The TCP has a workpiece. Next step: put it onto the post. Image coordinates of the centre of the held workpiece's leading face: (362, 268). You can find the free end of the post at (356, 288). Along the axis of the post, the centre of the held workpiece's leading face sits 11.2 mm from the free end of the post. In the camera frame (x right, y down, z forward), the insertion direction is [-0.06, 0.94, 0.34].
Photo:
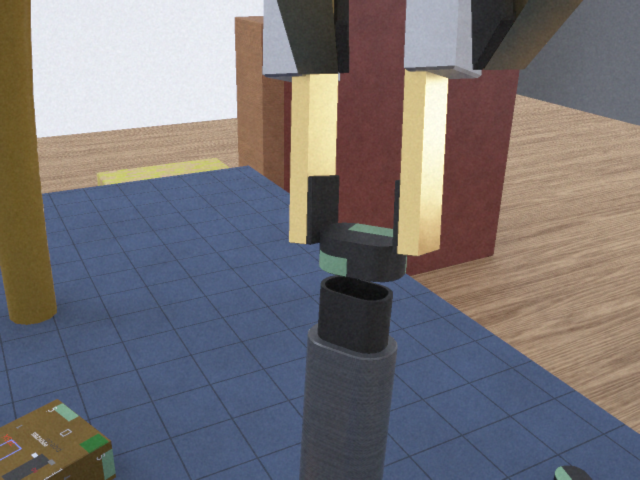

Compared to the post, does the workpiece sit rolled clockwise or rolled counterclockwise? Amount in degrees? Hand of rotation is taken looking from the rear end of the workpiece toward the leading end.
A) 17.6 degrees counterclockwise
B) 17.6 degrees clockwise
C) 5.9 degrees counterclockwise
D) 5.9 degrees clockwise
C
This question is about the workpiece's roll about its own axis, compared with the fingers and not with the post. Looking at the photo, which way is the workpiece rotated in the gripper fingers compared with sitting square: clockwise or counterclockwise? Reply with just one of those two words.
counterclockwise
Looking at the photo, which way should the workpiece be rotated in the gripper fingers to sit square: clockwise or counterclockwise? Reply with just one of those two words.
clockwise
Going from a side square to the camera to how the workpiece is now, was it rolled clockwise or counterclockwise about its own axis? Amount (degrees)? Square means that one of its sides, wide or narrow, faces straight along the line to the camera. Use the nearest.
clockwise, 20.5 degrees
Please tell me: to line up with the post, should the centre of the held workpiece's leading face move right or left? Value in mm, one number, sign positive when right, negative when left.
-1.4
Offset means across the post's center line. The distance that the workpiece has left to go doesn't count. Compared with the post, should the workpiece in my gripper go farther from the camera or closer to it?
It should go farther from the camera.
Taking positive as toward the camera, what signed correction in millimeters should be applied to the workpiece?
-6.4 mm
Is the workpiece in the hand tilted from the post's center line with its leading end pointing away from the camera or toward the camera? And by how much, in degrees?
toward, 1.0 degrees
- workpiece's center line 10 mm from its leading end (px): (363, 243)
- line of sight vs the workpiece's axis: 68.8 degrees
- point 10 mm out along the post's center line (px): (358, 264)
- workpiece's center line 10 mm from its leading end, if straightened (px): (364, 243)
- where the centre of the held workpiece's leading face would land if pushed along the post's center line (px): (359, 295)
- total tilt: 2.4 degrees
